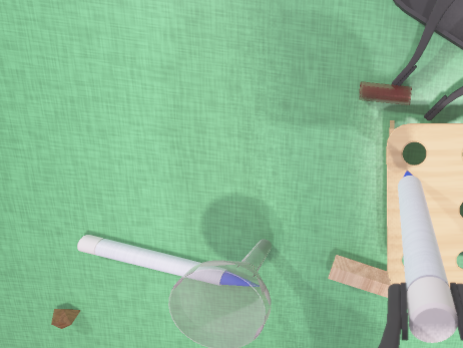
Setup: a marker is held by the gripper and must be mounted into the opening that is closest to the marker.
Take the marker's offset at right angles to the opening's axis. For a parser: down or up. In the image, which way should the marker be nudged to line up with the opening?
up

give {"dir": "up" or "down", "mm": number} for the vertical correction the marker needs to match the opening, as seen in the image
{"dir": "up", "mm": 10.7}

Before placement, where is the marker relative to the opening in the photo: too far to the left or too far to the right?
It's too far to the left.
